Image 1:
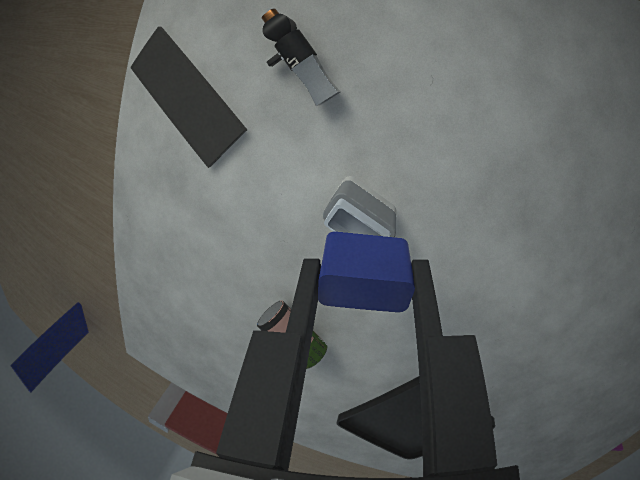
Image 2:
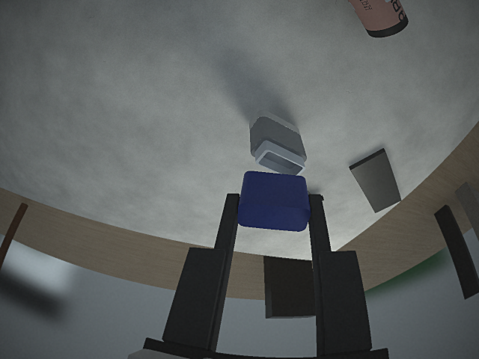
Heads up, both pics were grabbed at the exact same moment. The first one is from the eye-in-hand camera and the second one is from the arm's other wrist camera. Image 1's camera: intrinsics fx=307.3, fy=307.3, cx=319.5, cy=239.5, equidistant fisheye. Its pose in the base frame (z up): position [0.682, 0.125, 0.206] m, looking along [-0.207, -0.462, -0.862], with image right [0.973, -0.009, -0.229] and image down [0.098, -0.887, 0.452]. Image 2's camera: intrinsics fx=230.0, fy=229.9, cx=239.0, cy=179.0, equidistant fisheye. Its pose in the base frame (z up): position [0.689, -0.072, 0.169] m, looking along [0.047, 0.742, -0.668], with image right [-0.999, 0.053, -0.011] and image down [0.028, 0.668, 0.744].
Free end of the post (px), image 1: (356, 232)
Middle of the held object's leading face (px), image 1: (366, 250)
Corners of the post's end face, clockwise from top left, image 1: (337, 203), (391, 240), (374, 259), (322, 224)
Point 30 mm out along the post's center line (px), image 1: (349, 258)
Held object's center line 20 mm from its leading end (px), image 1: (365, 277)
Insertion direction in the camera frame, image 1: [0.23, -0.45, 0.86]
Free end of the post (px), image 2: (281, 165)
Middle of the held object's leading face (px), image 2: (274, 184)
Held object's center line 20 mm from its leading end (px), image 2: (273, 205)
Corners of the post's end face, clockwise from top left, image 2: (266, 148), (306, 168), (293, 180), (254, 163)
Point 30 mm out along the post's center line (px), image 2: (286, 197)
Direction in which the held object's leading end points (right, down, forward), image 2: [0.12, -0.61, 0.78]
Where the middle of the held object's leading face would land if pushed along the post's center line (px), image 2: (271, 165)
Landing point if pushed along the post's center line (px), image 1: (369, 234)
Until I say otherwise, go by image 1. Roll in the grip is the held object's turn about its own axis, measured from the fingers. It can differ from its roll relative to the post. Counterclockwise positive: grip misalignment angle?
-6.7°
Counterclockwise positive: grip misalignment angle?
-6.7°
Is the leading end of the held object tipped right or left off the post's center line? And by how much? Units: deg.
7.4° left
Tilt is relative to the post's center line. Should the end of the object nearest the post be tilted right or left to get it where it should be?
right
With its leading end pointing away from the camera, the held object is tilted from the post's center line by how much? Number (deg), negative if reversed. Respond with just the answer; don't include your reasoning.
-9.3
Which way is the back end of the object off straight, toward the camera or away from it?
Away from the camera, by 9.3°.
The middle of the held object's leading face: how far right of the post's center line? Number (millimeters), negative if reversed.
7.1
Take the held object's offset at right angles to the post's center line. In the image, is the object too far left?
No
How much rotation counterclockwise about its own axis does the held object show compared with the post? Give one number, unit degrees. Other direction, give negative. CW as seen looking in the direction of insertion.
28.1
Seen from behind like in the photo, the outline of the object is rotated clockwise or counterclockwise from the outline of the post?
counterclockwise
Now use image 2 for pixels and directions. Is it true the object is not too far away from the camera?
Yes
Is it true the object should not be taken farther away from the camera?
No
